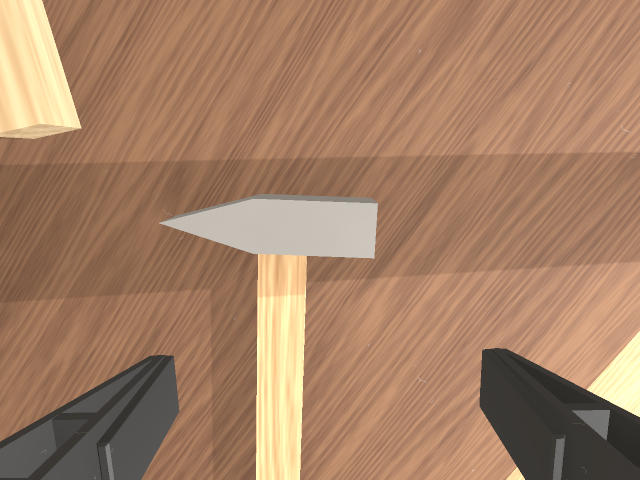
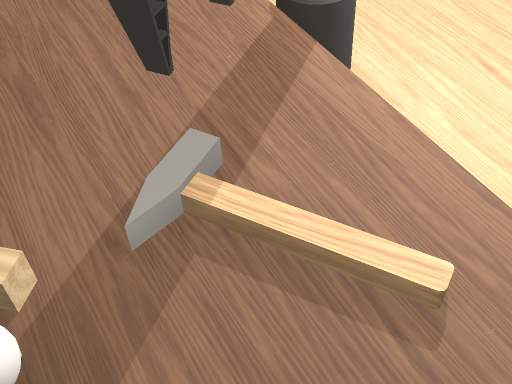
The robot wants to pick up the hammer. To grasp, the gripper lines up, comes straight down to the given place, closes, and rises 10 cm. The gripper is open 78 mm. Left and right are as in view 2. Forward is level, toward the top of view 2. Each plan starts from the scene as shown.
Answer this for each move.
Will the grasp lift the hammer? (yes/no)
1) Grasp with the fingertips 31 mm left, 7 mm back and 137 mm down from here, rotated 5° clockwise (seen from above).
no
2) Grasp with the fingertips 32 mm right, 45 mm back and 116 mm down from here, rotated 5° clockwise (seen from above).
no
